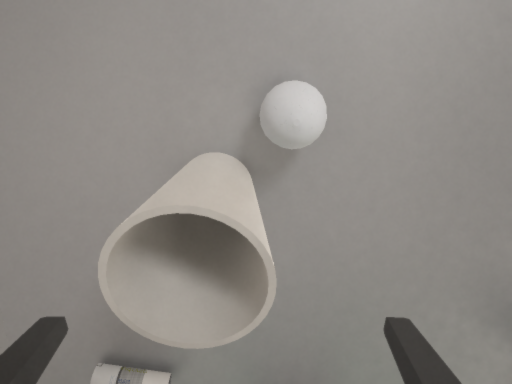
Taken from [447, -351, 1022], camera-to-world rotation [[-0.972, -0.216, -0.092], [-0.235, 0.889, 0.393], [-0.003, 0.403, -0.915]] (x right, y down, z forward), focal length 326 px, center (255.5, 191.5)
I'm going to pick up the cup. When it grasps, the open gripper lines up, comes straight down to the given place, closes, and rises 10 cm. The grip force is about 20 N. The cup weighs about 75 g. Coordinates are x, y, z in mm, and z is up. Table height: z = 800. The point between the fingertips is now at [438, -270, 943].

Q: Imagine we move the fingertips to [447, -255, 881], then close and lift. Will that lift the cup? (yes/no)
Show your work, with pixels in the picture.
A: Open fingertips: [113, 247] and [312, 248]
Their height above the table: 81 mm
Way in: clear.
The fingers overlap it by 27 mm from their tips.
Width at the pads: 76 mm
Once gripped, the pads press on it head-on.
Weight: about 75 g
Center of mass: [206, 221], 6 mm horizontally from the middle of where it's gripped
The pads can hold that.
Answer: yes
